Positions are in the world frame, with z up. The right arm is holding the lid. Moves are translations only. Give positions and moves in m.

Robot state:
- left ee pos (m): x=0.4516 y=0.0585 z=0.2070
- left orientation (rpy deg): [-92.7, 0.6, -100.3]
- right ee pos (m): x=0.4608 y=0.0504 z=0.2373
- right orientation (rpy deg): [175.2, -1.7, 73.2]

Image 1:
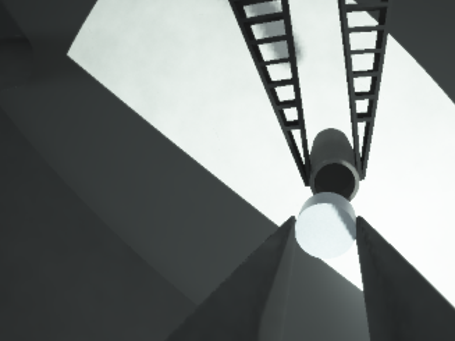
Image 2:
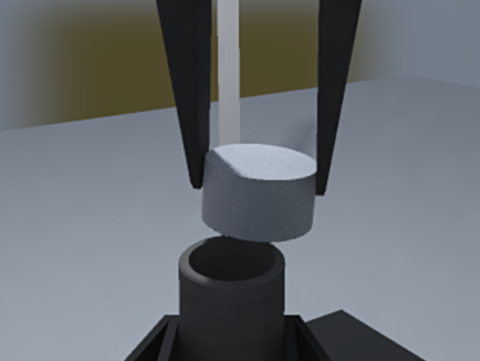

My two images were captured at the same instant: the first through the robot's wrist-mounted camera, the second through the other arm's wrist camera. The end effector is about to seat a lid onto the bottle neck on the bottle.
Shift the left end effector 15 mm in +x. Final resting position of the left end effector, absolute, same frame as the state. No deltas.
x=0.4666 y=0.0585 z=0.2070
